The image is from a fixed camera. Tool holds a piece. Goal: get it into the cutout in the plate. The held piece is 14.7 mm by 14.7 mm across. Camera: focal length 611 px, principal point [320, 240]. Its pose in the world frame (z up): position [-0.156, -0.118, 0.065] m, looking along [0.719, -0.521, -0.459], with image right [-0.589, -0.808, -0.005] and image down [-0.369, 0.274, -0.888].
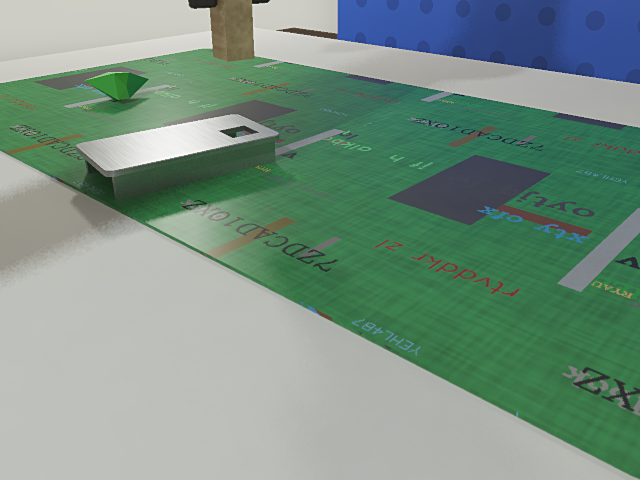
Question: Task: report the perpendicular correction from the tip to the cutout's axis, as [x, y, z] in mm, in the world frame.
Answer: [0.4, -0.1, 0.0]
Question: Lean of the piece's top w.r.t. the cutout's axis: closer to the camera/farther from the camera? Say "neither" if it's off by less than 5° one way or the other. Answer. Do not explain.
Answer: neither
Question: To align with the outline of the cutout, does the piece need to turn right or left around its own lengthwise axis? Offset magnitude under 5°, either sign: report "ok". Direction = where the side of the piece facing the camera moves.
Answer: ok
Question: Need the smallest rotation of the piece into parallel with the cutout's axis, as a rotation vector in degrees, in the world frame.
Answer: [-1, 0, 0]
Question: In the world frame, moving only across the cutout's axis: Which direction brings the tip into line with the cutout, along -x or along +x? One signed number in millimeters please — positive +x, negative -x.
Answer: +0.4
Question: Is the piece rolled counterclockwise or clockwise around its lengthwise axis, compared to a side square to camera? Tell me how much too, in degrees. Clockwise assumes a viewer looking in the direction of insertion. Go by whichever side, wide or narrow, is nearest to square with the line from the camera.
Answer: 28° counterclockwise
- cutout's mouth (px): [238, 131]
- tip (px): [233, 57]
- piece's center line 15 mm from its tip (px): [231, 25]
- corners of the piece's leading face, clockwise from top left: [213, 57], [239, 53], [254, 58], [227, 61]
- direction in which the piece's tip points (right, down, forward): [0.00, 0.89, 0.45]
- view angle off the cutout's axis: 73°
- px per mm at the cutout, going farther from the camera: 0.6
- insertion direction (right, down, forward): [0.01, 0.89, 0.46]
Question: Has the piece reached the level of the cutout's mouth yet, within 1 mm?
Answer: no
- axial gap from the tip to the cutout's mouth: 37.2 mm
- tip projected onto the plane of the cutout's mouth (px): [238, 131]
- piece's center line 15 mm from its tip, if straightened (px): [231, 25]
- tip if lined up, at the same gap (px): [233, 57]
